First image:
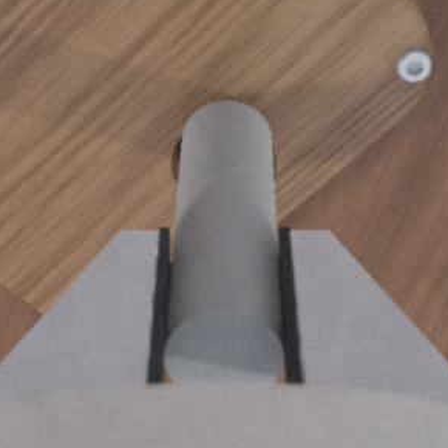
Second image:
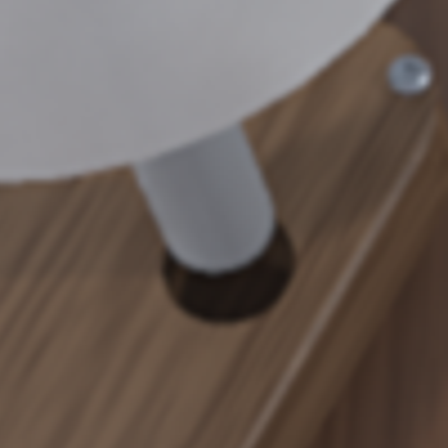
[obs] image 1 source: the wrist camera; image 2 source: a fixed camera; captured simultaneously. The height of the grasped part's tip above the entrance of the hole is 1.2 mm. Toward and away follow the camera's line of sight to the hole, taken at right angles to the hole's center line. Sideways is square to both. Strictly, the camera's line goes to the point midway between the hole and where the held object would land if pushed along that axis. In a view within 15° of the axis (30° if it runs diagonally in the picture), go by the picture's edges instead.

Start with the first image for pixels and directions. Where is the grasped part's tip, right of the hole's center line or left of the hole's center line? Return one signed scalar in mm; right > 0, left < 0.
0.4

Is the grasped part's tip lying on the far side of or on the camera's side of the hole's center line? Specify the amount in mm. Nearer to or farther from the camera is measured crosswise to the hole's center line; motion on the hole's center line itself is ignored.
Camera's side, 4.7 mm

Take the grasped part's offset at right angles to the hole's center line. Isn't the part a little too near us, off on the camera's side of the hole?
Yes

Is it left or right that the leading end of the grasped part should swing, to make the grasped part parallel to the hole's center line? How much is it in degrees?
Left, 1 degree
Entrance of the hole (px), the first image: [223, 164]
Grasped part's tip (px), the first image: [226, 139]
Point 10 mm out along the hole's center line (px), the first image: [223, 209]
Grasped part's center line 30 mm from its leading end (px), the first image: [224, 291]
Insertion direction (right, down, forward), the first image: [0.00, -0.41, 0.91]
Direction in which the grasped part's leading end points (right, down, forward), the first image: [0.01, -0.41, 0.91]
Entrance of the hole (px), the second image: [228, 265]
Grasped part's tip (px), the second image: [218, 221]
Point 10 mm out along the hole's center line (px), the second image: [210, 219]
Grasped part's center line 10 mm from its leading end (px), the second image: [199, 175]
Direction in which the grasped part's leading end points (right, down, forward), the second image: [0.04, 0.39, 0.92]
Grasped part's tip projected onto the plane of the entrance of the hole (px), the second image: [221, 226]
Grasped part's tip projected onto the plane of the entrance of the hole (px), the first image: [226, 134]
